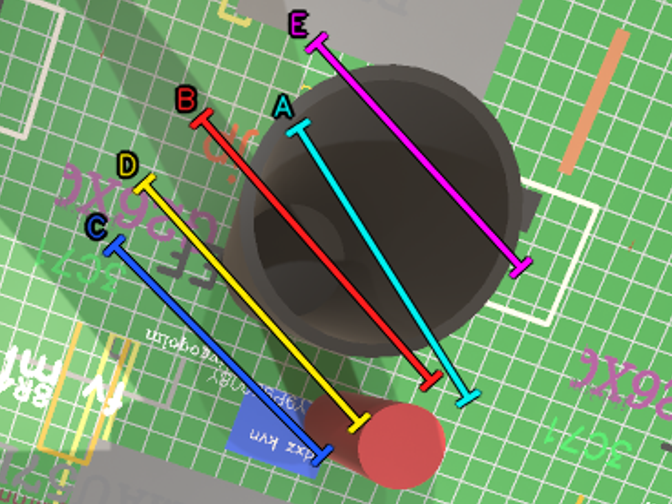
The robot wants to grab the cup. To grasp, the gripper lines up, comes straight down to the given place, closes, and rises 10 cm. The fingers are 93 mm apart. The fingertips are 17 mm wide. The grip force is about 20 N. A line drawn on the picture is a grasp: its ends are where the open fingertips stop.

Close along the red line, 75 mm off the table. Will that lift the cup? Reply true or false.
true
